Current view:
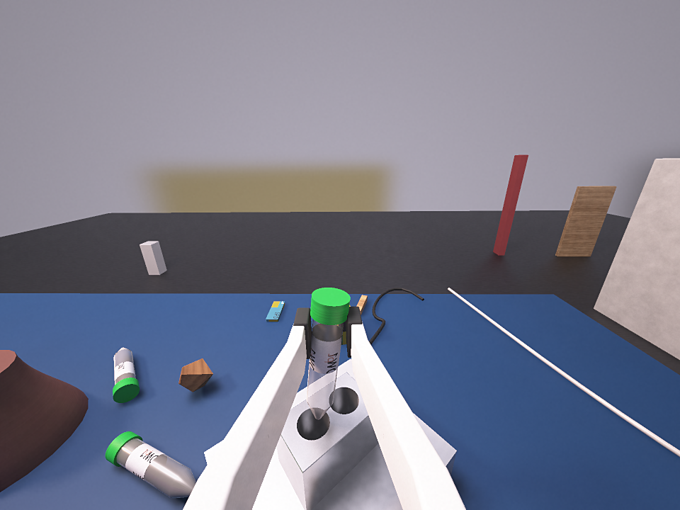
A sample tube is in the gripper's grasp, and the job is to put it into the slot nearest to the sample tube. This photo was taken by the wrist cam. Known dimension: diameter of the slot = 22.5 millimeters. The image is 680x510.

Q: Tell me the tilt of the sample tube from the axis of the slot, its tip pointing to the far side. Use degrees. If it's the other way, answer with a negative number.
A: -2
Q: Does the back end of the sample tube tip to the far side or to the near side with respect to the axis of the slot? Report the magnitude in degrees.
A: 2 degrees to the far side
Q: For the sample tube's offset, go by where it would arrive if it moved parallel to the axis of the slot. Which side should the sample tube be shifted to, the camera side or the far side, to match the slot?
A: The camera side, 2 mm.
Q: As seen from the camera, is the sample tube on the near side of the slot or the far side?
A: far
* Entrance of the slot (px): (313,422)
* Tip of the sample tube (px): (318,416)
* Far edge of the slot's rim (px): (312,407)
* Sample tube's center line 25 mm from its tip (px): (321,388)
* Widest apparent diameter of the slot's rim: 35 px
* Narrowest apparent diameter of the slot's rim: 31 px
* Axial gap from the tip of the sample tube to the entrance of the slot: 2 mm
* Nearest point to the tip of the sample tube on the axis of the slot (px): (313,420)
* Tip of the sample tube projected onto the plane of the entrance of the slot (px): (318,418)
